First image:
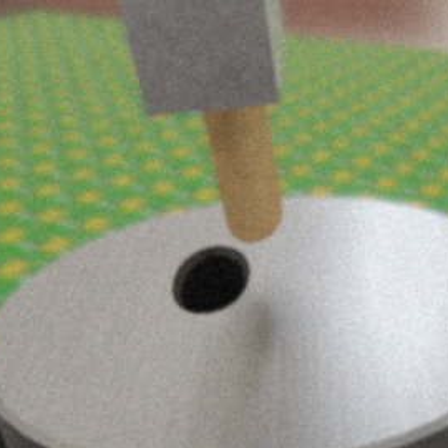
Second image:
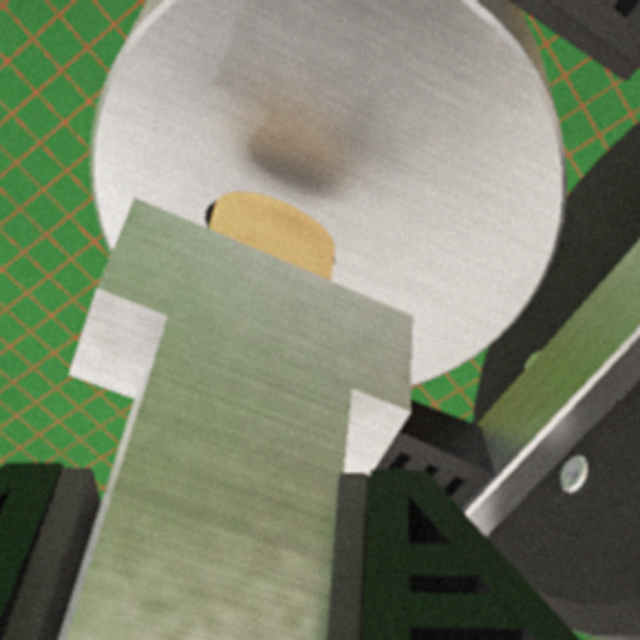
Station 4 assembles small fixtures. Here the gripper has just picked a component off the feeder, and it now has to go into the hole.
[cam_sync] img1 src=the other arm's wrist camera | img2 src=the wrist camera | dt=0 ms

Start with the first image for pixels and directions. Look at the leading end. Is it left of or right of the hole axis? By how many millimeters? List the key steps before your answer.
Leading end at (255, 216), hole at (211, 277)
Gap along the axis ≈ 5.4 mm
Pushed straight in, it lands at (263, 271)
Its miss has a component of 51.9 px right
Scale that way ≈ 10.97 px/mm
Offset = 51.9 / 10.97 = 4.7 mm
Answer: right, 4.7 mm
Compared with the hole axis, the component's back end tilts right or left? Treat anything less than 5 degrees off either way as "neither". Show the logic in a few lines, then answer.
Leading end at (255, 216)
10 mm back along its center line: (233, 101)
If it were straight, that would be at (239, 101)
The difference has a component of 5.8 px left
At about 12.36 px/mm, that's 5.8 / 12.36 = 0.5 mm
Its back end leans asin(0.5 / 10) = 3° that way, so its leading end points right
Answer: neither
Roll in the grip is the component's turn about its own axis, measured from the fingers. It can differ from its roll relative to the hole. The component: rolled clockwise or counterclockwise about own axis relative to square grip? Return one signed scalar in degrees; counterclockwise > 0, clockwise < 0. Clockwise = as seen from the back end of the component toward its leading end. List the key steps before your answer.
Across its leading end, its midline runs from (228, 219) to (282, 213)
Square in the fingers, that would run from (230, 223) to (279, 210)
So it's rolled about 25° clockwise
Answer: -25
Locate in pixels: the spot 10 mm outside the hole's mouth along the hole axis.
(192, 171)
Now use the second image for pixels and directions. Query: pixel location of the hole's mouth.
(270, 238)
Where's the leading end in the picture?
(277, 223)
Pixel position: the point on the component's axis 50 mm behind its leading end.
(191, 632)
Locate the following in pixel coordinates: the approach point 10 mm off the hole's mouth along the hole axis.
(261, 289)
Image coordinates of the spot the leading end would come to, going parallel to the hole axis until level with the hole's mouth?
(282, 197)
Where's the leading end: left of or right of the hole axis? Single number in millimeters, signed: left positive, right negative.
-0.4
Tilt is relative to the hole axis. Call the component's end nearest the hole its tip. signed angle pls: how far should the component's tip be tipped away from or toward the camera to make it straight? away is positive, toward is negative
+3°
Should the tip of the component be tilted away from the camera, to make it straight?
Yes
